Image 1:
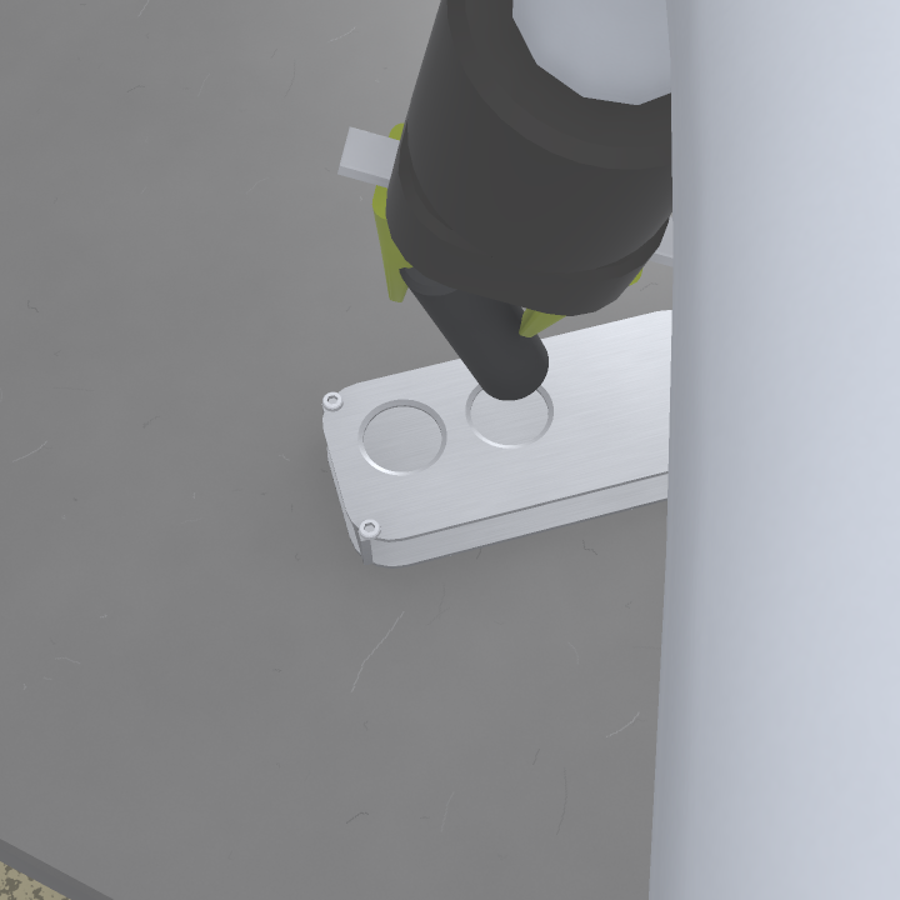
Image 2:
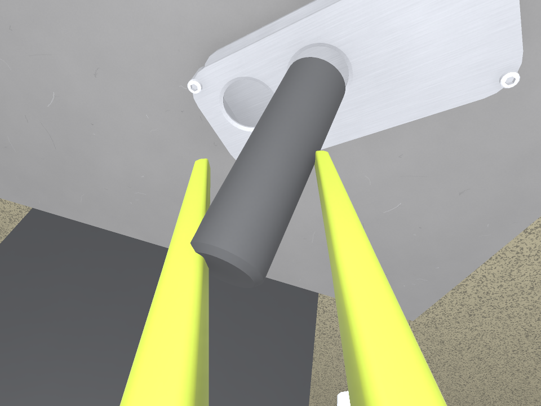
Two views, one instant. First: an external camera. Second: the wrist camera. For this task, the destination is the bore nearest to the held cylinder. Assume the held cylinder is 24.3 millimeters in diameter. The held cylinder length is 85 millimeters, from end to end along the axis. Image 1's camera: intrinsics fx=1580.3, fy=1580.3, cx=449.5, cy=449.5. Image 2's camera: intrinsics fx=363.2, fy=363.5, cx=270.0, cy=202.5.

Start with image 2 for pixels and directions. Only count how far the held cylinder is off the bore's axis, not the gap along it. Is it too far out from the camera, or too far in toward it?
Too far in toward the camera, 5.8 mm.

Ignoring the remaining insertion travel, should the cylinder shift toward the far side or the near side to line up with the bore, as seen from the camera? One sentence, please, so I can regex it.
It should shift toward the far side.

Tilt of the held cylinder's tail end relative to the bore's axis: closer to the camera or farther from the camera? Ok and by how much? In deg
Farther, 15 deg

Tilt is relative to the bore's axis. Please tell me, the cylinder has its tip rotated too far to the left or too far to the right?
Too far to the right.
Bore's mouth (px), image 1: (509, 410)
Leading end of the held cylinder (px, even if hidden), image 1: (513, 367)
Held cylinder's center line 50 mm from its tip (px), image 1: (472, 304)
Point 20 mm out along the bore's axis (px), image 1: (510, 376)
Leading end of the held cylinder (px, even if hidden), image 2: (316, 81)
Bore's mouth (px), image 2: (318, 76)
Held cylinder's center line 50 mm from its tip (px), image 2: (268, 177)
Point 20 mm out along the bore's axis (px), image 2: (315, 99)
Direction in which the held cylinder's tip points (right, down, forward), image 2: [0.38, -0.80, 0.47]
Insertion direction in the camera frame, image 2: [0.17, -0.69, 0.71]
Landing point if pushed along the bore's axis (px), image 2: (319, 63)
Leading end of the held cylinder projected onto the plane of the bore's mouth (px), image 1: (512, 395)
